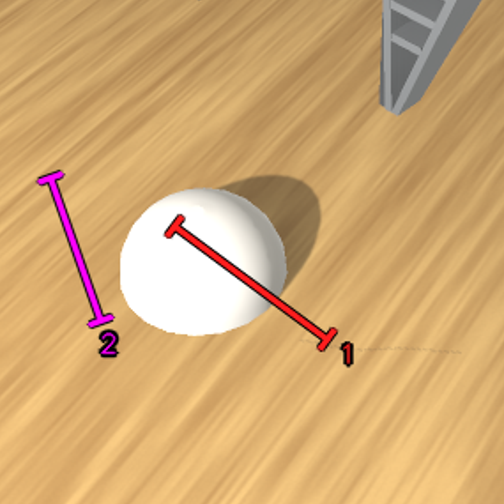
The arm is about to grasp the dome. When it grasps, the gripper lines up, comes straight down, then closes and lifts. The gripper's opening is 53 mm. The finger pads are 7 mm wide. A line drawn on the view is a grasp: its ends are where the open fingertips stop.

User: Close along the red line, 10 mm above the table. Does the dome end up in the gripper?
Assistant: No
